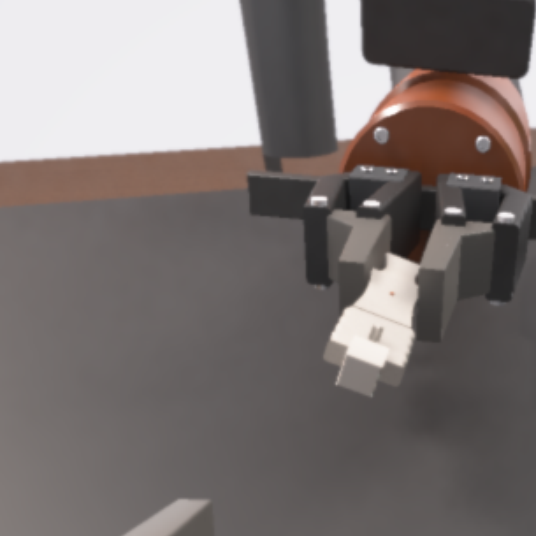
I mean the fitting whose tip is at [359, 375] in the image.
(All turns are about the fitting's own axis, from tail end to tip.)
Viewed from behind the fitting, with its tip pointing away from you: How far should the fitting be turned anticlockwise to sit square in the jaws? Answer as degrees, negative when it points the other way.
-17
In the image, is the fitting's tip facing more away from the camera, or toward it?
Toward
